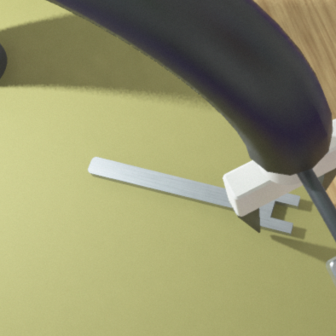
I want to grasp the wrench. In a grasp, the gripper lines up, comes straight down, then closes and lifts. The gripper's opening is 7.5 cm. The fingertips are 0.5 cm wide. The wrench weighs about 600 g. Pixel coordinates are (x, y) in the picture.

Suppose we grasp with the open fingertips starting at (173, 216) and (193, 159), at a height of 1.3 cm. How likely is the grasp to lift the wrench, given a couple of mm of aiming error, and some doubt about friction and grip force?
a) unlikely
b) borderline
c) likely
b
